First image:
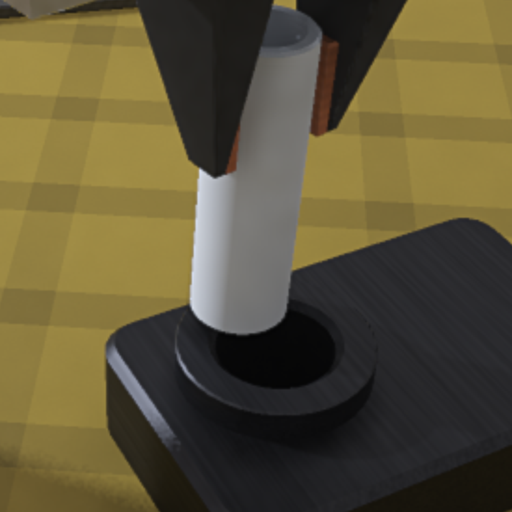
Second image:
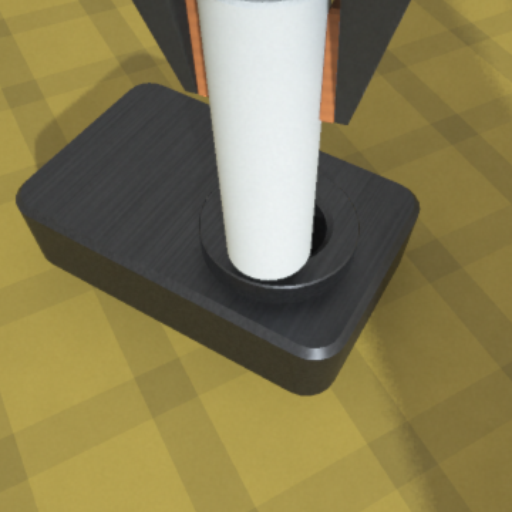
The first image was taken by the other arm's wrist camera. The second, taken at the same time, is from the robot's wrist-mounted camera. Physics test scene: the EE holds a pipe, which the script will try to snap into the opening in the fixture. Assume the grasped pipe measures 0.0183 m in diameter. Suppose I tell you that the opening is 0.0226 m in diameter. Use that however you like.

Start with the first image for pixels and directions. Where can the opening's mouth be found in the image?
(275, 341)
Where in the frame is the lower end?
(238, 302)
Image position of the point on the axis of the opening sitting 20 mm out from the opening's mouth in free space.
(283, 257)
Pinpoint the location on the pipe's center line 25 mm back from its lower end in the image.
(249, 193)
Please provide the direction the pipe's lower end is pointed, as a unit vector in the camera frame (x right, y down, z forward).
[-0.04, 0.79, 0.62]
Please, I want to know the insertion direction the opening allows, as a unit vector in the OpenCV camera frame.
[-0.01, 0.77, 0.64]
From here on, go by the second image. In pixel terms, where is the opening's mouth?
(279, 220)
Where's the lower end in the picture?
(269, 245)
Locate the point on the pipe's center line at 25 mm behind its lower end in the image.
(267, 158)
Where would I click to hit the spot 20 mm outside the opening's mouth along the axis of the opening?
(283, 155)
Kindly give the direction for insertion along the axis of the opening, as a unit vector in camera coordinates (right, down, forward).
[-0.04, 0.52, 0.85]
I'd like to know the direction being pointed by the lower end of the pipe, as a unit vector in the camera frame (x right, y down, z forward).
[0.00, 0.53, 0.85]
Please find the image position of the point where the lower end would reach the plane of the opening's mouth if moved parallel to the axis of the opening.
(268, 254)
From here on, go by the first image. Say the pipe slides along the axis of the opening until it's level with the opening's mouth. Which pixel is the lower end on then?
(237, 314)
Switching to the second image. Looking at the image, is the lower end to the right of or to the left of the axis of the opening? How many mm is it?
2 mm left
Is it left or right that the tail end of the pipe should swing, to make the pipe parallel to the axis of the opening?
Right
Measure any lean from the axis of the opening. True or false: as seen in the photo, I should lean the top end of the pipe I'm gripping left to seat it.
False
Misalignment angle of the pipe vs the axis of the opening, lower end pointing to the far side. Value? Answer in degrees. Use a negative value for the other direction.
-1
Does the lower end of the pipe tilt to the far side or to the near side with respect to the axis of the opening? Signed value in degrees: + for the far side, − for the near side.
-1
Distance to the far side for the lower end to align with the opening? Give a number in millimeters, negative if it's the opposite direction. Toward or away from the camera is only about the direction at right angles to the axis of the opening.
10
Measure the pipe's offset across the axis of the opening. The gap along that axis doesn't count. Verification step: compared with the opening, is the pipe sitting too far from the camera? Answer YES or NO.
NO
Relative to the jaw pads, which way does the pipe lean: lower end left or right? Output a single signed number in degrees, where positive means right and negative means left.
0
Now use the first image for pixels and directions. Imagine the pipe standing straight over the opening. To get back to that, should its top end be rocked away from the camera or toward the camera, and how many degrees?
Toward the camera, 2 degrees.
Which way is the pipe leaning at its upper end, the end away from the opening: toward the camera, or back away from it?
Back away from it
